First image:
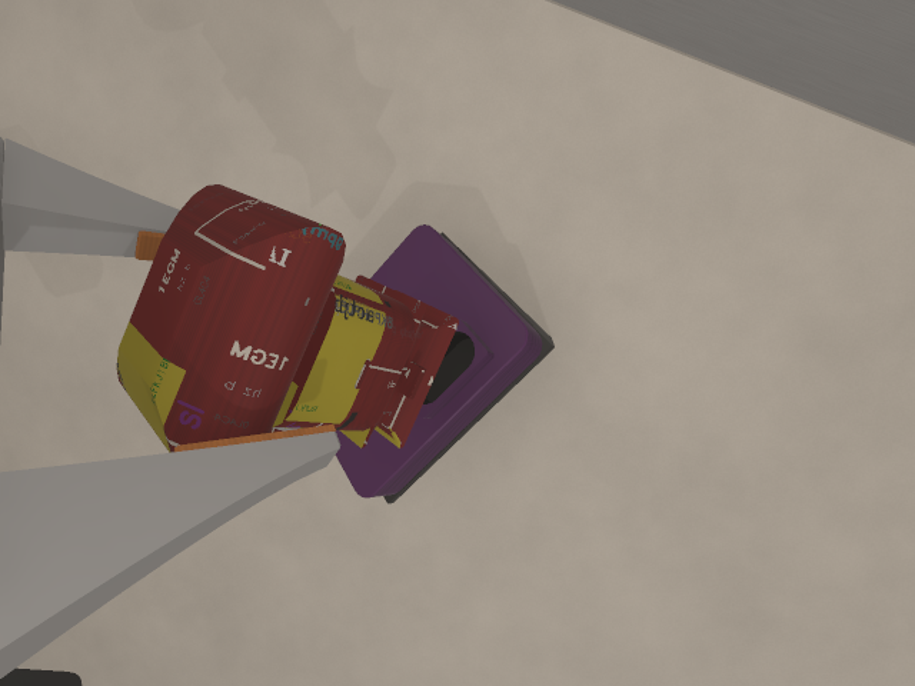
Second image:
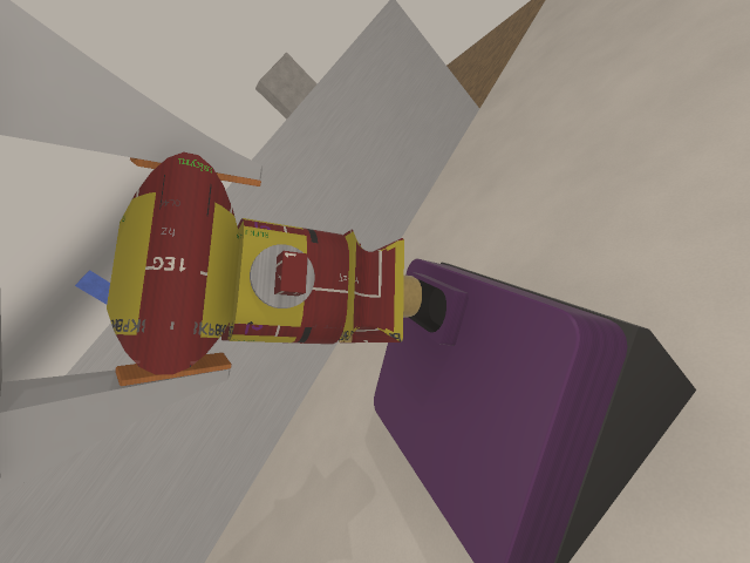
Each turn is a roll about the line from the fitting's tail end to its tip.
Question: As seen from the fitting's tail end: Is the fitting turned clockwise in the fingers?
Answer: No
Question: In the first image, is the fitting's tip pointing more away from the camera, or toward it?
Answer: Away
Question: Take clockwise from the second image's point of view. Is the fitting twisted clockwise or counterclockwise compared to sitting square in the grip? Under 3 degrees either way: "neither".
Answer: Counterclockwise
